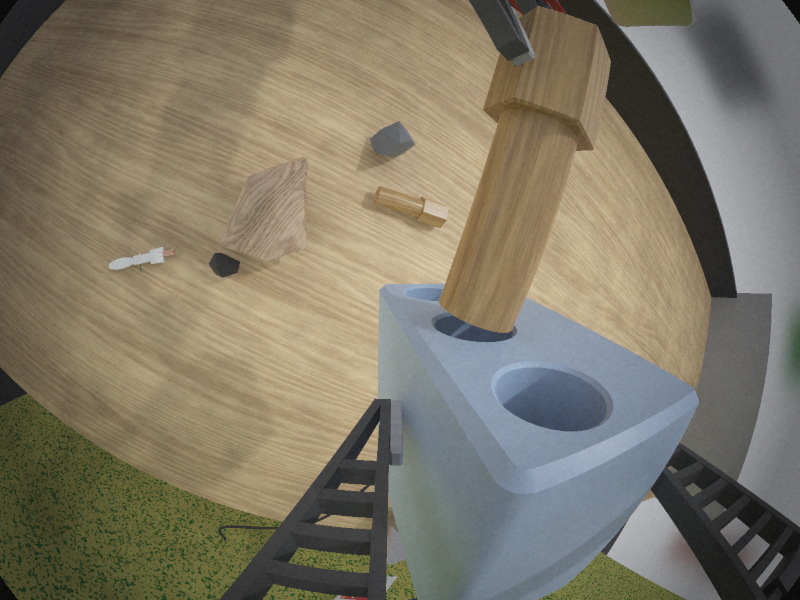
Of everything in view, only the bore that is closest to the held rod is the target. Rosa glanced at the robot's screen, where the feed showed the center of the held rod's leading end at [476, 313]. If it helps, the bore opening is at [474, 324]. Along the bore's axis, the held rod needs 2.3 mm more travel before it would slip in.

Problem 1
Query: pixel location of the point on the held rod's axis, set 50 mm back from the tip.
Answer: [552, 77]
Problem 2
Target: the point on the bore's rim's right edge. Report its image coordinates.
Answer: [513, 329]
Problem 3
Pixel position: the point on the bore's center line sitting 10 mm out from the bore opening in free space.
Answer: [480, 274]
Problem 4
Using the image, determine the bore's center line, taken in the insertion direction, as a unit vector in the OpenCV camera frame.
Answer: [-0.04, 0.96, 0.27]
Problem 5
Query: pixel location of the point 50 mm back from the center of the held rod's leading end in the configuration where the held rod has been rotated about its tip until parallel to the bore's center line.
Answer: [487, 61]
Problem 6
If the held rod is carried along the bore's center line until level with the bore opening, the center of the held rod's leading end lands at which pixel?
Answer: [474, 324]
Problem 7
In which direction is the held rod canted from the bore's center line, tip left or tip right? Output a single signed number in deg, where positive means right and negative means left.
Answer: -15
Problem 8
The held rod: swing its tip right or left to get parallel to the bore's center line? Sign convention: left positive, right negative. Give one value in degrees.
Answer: -15
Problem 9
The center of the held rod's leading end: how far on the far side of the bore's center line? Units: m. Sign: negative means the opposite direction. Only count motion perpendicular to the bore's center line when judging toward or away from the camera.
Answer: 0.000
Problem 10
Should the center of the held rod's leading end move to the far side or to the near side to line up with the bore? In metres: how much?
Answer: 0.000 m
